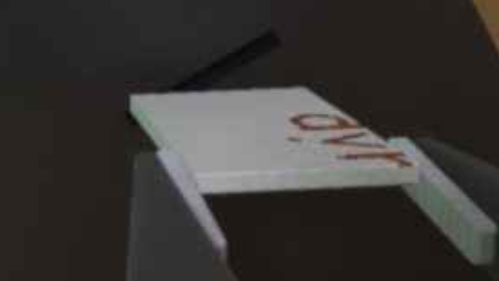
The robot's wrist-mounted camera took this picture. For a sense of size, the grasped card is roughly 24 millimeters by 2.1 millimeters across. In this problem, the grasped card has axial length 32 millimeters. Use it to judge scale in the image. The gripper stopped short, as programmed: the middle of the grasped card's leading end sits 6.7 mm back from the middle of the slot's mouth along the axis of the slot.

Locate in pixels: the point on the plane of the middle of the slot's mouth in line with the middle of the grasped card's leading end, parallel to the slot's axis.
(202, 80)

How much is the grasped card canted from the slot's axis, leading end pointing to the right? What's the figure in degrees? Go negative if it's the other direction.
+1

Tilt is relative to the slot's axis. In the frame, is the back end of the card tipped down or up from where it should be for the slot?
up

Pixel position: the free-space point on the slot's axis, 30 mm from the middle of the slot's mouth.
(280, 177)

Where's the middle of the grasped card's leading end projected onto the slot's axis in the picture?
(217, 97)

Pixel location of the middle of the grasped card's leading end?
(217, 98)

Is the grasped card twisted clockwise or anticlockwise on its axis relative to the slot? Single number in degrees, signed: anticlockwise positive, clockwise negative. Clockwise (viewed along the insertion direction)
-28

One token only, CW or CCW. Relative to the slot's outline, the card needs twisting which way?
CCW

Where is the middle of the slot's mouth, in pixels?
(202, 79)

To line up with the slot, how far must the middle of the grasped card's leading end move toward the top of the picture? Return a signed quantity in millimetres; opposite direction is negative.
0
